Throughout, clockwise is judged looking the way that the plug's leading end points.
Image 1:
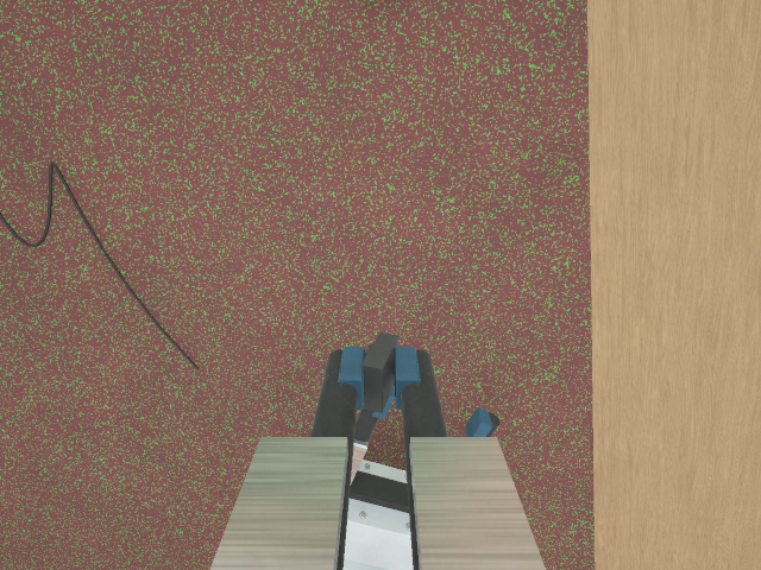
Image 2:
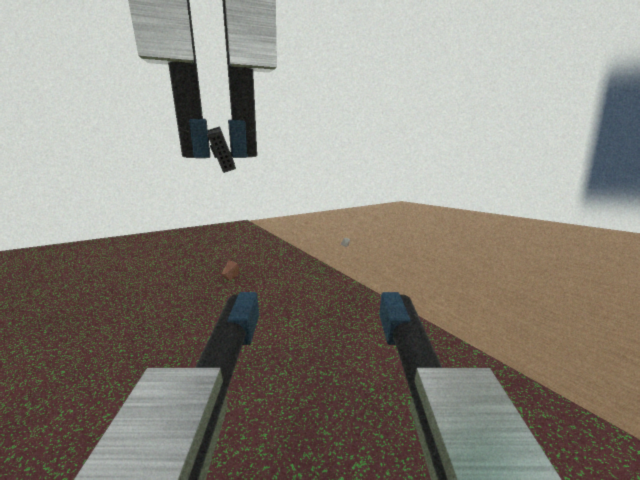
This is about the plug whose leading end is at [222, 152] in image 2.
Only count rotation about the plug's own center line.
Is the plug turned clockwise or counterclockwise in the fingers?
clockwise

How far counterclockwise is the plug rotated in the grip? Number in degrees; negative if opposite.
-18
